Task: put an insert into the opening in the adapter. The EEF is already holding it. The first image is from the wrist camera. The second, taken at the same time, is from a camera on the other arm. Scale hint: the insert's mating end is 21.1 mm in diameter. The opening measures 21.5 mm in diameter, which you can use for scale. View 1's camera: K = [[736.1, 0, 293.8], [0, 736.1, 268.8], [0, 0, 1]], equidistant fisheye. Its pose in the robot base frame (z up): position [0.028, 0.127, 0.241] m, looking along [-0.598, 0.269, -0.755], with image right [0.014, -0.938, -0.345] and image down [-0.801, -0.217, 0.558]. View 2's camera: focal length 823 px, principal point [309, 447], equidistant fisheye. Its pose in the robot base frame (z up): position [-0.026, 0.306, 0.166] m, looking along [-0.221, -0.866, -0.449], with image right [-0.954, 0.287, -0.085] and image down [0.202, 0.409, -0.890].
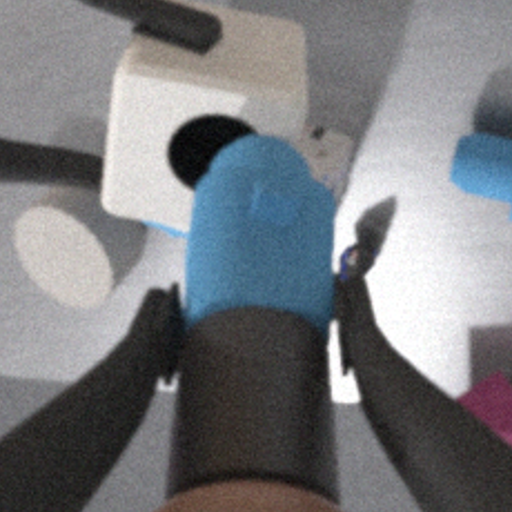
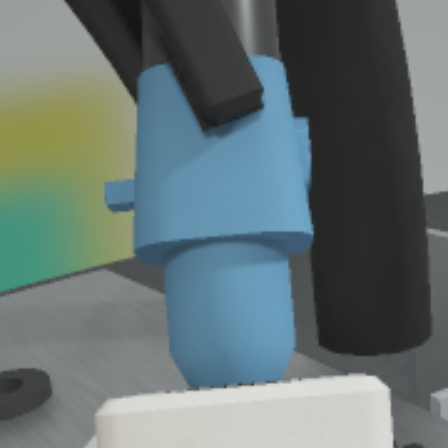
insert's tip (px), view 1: [261, 164]
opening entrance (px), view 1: [216, 156]
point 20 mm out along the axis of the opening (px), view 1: [208, 215]
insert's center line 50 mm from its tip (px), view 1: [255, 343]
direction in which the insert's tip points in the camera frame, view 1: [-0.02, -0.68, 0.74]
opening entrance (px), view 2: [233, 386]
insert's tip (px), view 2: [235, 384]
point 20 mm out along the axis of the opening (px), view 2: [222, 259]
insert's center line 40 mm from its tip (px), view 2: [217, 152]
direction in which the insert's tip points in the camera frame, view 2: [0.08, 0.99, 0.08]
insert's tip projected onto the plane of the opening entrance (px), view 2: [235, 385]
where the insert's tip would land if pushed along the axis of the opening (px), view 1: [261, 164]

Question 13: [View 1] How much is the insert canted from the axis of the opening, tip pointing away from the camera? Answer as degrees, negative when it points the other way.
-0.2

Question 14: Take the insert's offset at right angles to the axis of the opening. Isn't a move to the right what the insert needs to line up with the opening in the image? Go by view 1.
No

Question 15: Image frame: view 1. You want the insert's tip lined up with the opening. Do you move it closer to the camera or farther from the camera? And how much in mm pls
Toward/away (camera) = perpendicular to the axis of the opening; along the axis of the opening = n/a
closer, 0.8 mm

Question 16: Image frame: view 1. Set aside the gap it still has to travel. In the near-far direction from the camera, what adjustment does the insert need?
Move it nearer the camera.
